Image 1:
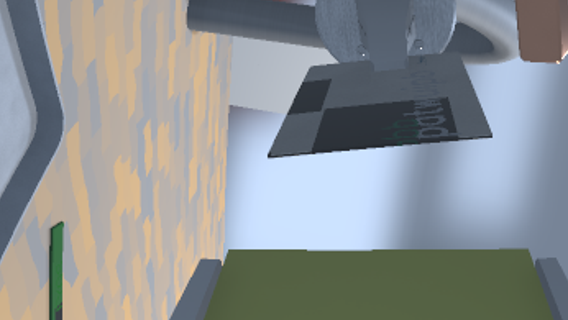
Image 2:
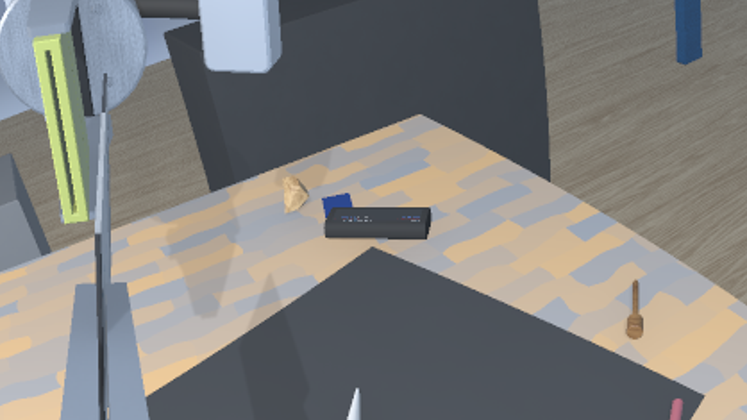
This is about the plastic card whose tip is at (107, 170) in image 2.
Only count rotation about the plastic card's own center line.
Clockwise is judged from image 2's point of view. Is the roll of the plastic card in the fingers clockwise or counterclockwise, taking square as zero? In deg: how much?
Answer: 0°
